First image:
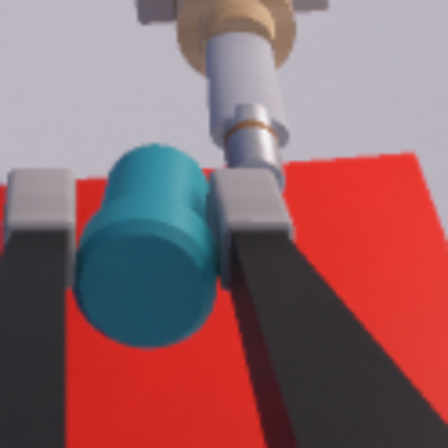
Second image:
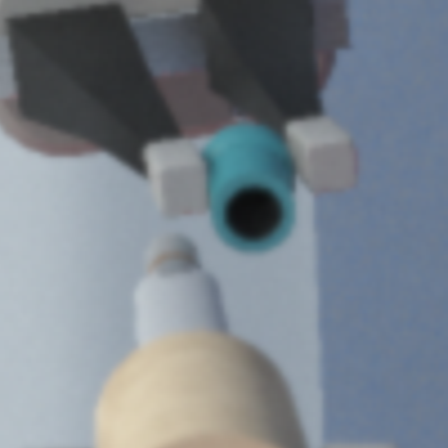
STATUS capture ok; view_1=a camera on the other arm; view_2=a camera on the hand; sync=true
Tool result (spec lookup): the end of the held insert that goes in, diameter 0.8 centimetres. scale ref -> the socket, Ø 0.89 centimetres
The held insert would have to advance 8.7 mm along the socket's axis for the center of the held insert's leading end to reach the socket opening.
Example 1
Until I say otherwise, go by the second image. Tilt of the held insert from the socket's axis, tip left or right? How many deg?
Left, 3°

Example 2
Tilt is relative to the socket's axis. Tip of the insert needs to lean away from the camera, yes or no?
No

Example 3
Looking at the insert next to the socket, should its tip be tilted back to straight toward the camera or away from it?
Its tip should be tilted back toward the camera.

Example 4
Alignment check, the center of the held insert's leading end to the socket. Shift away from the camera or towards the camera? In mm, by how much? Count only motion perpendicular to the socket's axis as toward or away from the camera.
Towards, 2.8 mm

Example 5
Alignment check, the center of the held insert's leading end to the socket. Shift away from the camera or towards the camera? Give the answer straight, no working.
Towards

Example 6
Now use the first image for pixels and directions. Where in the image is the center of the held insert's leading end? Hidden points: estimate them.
(256, 184)

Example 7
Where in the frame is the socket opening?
(157, 190)

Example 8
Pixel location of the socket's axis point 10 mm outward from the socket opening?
(161, 158)

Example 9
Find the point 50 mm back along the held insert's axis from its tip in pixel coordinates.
(238, 47)

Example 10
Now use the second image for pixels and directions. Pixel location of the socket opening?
(253, 213)

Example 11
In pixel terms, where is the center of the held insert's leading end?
(171, 257)

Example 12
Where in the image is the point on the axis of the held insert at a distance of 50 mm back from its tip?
(192, 394)

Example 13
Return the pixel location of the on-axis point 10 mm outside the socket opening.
(257, 235)

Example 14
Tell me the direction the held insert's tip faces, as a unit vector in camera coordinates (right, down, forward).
[-0.05, -0.23, 0.97]

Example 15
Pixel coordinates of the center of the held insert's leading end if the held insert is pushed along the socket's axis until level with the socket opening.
(171, 237)

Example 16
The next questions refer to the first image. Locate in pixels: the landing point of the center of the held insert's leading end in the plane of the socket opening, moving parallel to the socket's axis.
(257, 214)

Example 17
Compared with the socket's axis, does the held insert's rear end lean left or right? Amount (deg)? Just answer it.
Left, 3°

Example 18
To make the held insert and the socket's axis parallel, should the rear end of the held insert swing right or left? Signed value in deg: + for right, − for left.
+3

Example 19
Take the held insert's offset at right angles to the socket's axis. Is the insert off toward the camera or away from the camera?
away from the camera

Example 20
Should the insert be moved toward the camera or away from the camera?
toward the camera
